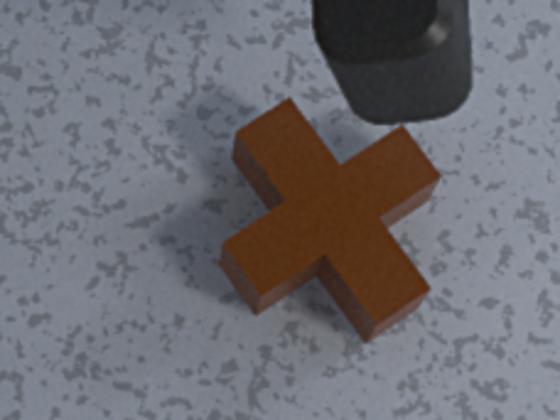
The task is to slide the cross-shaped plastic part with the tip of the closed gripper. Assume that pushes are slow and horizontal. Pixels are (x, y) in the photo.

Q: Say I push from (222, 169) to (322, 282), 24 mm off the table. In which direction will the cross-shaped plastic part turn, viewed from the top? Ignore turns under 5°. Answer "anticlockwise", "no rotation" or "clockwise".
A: anticlockwise
